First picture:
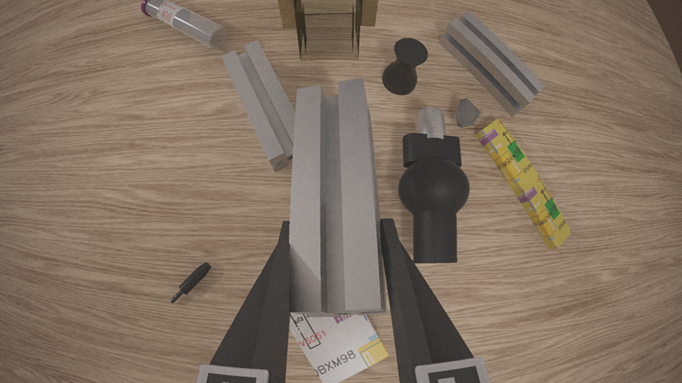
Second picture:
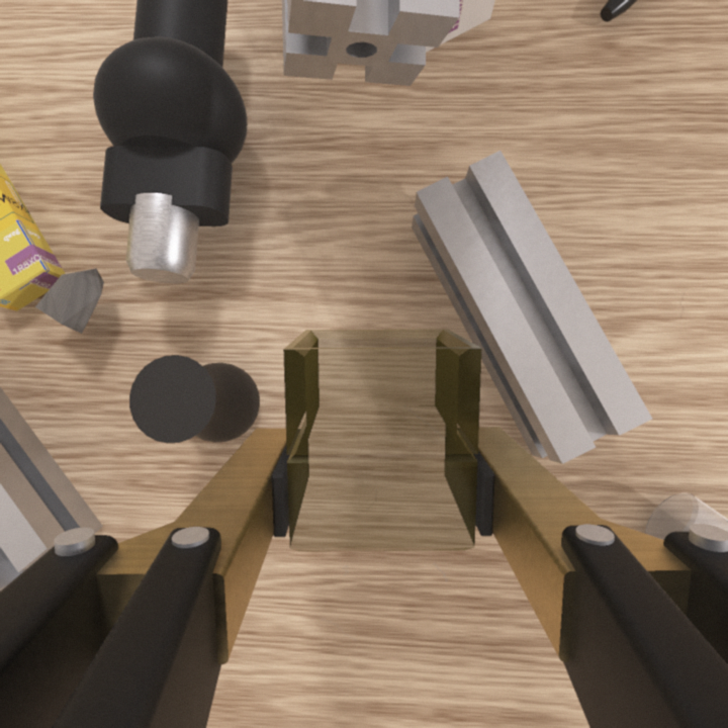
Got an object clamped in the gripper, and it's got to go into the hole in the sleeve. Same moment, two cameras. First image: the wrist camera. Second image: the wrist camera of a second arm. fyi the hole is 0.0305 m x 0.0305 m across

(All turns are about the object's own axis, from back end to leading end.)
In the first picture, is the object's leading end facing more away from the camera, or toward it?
away
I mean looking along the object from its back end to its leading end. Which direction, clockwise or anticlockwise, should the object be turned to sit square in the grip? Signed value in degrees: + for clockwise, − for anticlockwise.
11
